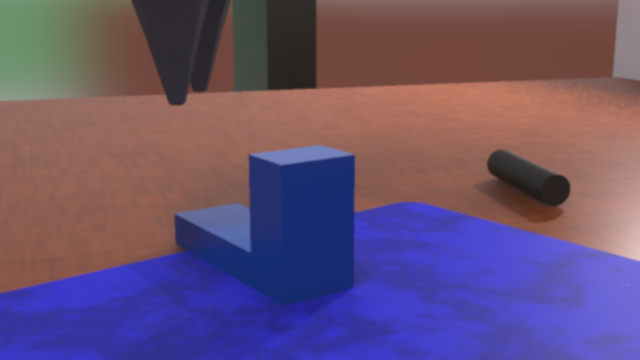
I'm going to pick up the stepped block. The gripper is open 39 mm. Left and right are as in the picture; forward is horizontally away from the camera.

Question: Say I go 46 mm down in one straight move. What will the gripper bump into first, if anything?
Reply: Nothing
